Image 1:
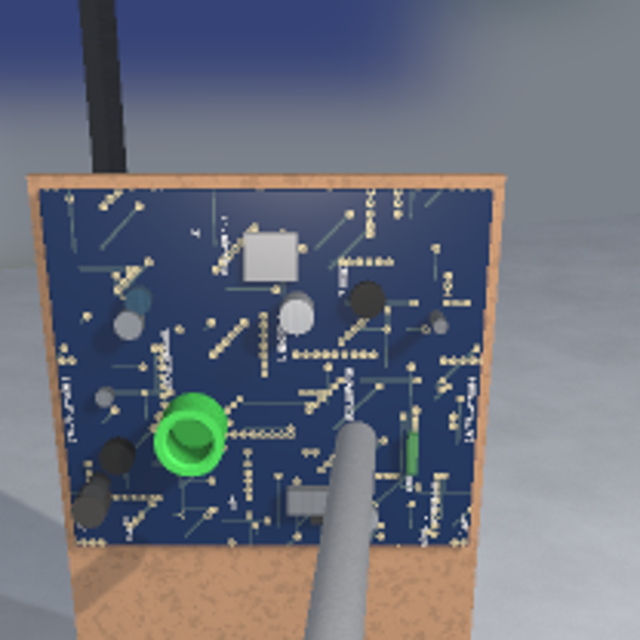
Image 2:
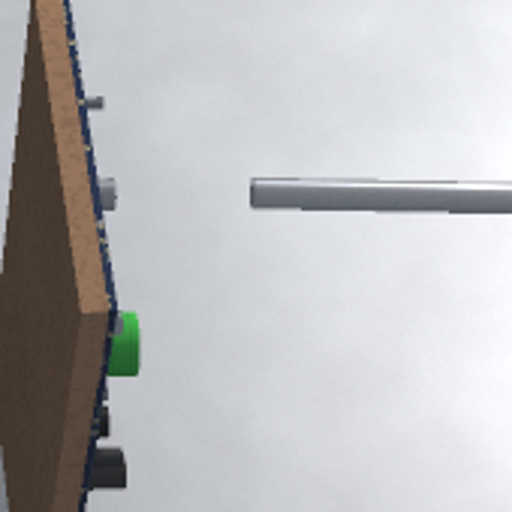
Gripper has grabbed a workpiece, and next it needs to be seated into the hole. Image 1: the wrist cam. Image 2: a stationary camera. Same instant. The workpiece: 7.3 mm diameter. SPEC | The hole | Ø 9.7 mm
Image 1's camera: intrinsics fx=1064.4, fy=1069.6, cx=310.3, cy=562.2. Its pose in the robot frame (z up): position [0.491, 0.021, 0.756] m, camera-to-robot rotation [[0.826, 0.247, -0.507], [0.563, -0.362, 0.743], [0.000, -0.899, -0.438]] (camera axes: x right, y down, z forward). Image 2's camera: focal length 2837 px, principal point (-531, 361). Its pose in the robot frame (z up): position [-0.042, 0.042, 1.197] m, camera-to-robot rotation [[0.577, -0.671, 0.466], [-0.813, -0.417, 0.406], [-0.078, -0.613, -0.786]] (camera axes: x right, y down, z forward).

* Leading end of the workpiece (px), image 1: (356, 440)
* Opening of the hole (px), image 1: (188, 443)
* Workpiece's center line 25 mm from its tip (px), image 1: (350, 493)
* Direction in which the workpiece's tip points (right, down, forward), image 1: [0.08, -0.44, 0.90]
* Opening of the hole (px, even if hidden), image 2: (135, 343)
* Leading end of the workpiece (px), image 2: (252, 193)
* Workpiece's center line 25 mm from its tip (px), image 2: (363, 195)
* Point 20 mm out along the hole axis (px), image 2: (224, 340)
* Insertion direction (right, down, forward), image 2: [-1.00, 0.03, 0.07]
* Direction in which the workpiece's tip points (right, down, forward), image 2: [-0.99, -0.03, 0.12]
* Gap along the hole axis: 29.8 mm
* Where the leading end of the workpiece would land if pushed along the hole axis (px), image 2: (121, 198)
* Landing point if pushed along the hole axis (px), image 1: (350, 392)

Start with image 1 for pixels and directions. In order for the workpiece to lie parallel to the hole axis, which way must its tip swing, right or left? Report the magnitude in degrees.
Left, 4°

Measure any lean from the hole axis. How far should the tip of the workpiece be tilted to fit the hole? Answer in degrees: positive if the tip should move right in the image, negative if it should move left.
-4°

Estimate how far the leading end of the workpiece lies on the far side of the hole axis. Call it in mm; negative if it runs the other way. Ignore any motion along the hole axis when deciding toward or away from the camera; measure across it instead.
-15.3

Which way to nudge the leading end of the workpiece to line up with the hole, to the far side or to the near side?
Far side

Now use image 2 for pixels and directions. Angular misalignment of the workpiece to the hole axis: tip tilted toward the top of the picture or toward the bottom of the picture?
Up

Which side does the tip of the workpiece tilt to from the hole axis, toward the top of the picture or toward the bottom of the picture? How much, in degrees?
Up, 3°
